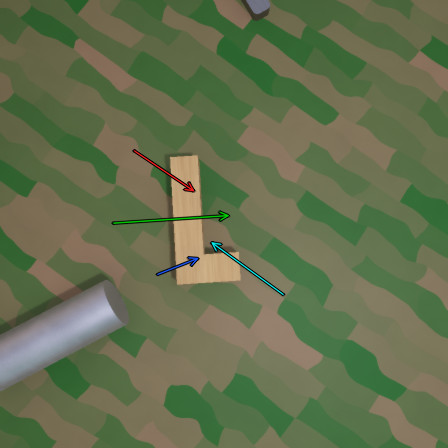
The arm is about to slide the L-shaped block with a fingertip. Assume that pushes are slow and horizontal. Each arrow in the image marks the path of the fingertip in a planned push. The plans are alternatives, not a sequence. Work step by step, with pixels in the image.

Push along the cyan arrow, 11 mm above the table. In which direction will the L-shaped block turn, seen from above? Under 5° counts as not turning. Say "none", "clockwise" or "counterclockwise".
Center of mass: (195, 230)
Path: (283, 294) to (212, 242)
The line of the push goes through the center of mass.
The fingertip meets that side 40° from head-on, so it slides along it, and the force ends up left of the center of mass.
That turns it clockwise.
Answer: clockwise

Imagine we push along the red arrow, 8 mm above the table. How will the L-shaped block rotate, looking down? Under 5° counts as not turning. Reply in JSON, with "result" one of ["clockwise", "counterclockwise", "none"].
Center of mass: (195, 230)
Path: (134, 150) to (193, 190)
Looking along the push, its line passes 25 mm left of the center of mass.
Pushing on the left turns it clockwise.
Answer: {"result": "clockwise"}

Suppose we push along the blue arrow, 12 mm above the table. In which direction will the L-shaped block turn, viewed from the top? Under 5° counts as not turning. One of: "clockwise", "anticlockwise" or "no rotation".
Center of mass: (195, 230)
Path: (157, 274) to (197, 258)
Looking along the push, its line passes 21 mm right of the center of mass.
Pushing on the right turns it counterclockwise.
Answer: anticlockwise
